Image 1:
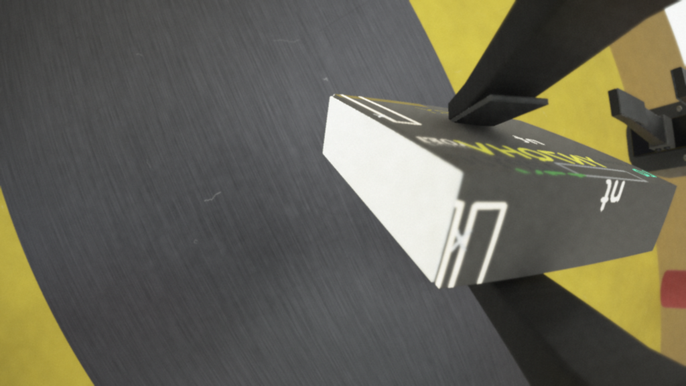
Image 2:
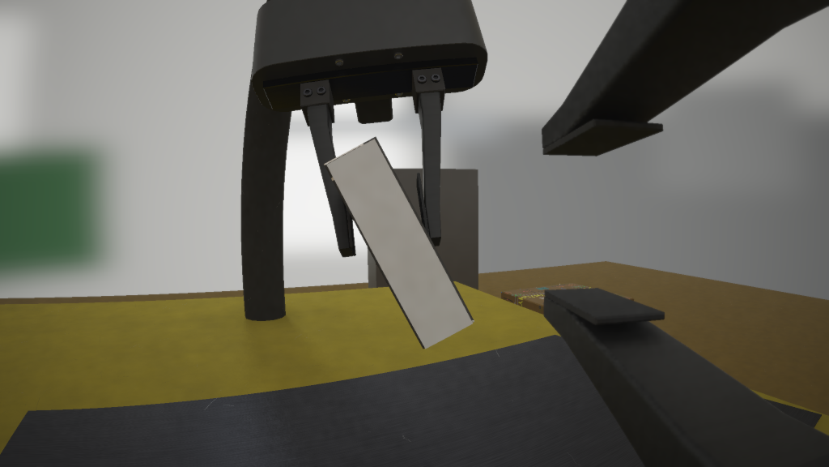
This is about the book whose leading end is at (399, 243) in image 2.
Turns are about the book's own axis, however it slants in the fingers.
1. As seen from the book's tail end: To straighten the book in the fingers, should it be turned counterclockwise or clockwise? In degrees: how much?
counterclockwise, 21°
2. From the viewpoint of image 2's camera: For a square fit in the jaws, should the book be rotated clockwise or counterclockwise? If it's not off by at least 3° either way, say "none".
clockwise
